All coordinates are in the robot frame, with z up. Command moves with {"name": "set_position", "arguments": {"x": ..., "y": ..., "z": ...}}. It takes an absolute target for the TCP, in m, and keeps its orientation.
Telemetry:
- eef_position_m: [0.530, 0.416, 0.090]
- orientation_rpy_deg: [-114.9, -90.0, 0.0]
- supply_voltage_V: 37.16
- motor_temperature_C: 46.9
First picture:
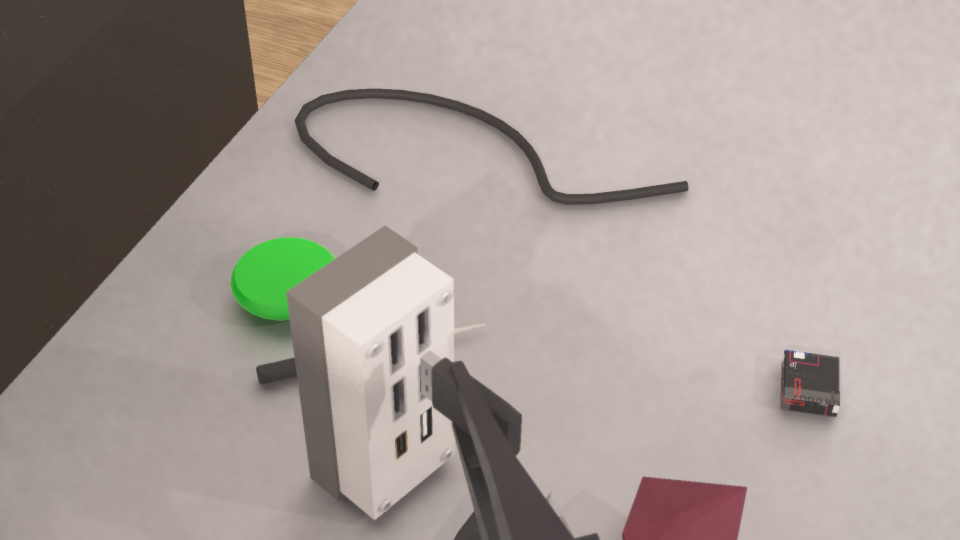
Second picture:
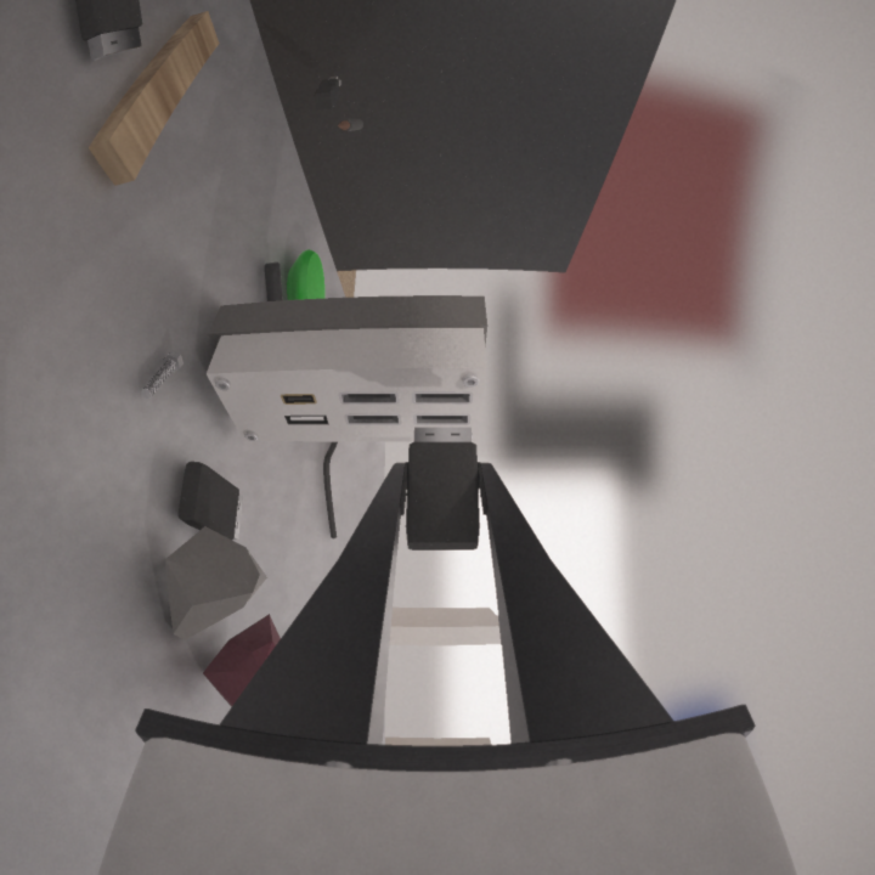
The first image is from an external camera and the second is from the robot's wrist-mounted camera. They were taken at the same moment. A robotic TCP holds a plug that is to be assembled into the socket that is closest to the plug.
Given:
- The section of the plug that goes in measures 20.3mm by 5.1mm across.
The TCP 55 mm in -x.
{"name": "set_position", "arguments": {"x": 0.475, "y": 0.416, "z": 0.090}}
